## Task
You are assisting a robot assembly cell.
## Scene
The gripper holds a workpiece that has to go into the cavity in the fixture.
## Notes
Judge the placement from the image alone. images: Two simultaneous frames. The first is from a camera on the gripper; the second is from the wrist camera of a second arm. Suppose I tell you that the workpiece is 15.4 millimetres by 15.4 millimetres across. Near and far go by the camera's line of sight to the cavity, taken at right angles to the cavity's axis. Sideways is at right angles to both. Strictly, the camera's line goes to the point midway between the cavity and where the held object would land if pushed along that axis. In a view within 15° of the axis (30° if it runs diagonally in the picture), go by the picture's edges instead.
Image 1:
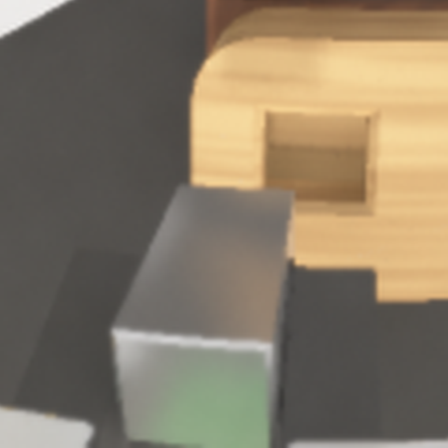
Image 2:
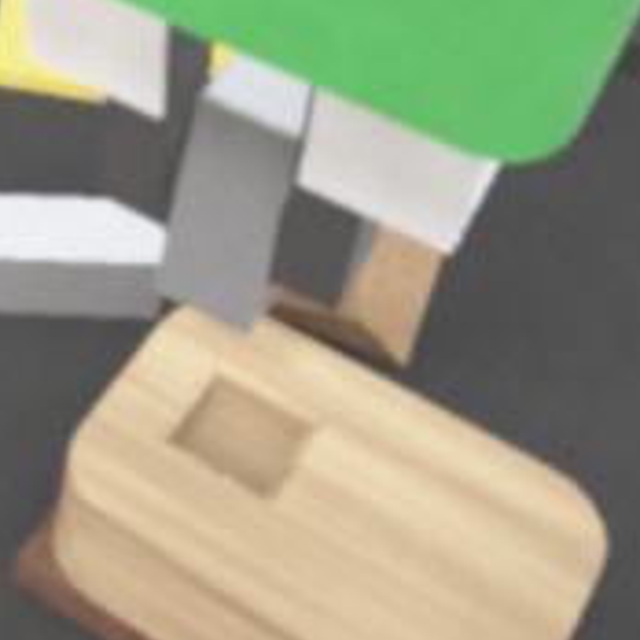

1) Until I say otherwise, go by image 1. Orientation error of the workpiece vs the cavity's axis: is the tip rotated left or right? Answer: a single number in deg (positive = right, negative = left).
0
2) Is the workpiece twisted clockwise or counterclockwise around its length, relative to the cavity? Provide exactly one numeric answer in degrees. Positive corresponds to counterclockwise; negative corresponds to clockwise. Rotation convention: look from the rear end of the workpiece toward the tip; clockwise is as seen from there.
+2
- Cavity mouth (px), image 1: [314, 162]
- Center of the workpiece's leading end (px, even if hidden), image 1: [238, 233]
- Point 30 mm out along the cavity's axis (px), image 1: [306, 242]
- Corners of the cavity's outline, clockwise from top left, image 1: [263, 114], [369, 118], [365, 207], [261, 203]
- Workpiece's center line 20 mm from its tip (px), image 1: [219, 304]
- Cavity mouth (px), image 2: [242, 425]
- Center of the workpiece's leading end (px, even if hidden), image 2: [222, 282]
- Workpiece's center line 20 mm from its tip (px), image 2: [249, 188]
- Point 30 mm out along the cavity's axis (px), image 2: [282, 303]
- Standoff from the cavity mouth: 2.80 cm
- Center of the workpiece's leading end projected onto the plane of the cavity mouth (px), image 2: [190, 396]
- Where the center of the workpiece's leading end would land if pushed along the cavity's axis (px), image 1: [257, 160]
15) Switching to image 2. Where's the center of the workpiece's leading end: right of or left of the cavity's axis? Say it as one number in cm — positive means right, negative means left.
-0.90
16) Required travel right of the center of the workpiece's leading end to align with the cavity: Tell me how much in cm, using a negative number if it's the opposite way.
+0.90
